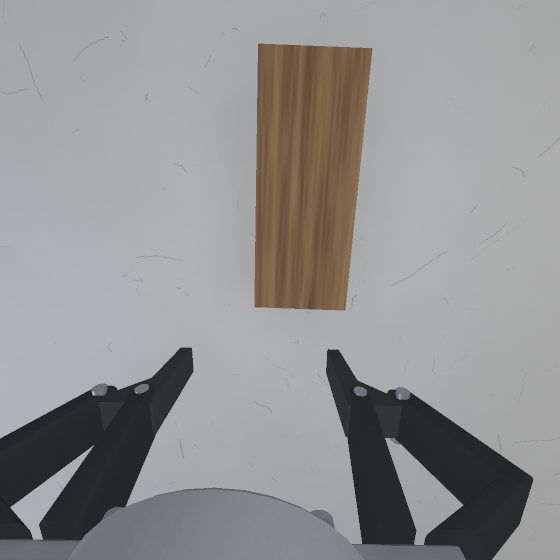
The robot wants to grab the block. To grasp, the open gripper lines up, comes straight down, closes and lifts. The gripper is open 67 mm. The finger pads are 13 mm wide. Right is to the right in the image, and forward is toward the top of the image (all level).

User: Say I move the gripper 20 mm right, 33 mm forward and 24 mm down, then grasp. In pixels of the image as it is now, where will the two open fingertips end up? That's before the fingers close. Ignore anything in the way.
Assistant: [237, 283] and [356, 285]

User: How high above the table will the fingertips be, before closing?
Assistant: 10 mm

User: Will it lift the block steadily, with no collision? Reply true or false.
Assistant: true

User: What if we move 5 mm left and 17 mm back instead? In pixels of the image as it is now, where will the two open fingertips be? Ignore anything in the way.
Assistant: [185, 389] and [314, 391]
